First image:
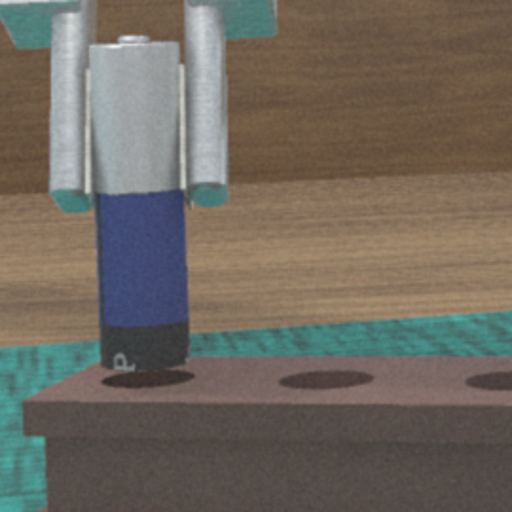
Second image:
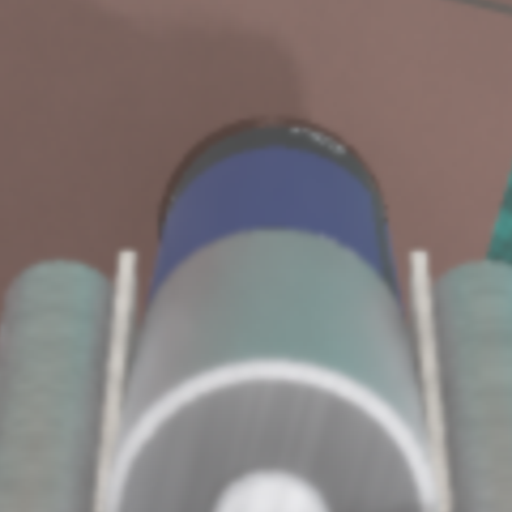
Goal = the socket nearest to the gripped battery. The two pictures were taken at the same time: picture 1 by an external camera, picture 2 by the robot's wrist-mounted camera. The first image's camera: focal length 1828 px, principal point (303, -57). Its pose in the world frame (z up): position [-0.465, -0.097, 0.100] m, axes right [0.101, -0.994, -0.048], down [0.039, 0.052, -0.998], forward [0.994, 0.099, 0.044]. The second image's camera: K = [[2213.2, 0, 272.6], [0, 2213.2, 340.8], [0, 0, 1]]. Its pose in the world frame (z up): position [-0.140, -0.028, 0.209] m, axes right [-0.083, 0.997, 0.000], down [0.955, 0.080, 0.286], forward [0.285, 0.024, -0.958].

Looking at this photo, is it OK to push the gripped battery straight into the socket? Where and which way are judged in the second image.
Yes. It's lined up and straight, so push it straight in.
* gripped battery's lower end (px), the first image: (145, 363)
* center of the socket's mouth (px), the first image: (148, 378)
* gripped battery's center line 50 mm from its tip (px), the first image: (136, 116)
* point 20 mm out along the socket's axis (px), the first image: (143, 279)
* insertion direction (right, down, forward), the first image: [0.05, 1.00, -0.04]
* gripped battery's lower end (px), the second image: (276, 235)
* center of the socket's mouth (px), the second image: (272, 228)
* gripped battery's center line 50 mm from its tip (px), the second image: (272, 433)
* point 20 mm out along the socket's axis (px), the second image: (272, 292)
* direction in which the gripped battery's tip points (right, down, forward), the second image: [0.01, -0.29, 0.96]
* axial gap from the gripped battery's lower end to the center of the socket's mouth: 3.1 mm
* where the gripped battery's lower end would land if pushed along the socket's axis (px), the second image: (276, 226)
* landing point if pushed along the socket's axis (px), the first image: (146, 379)
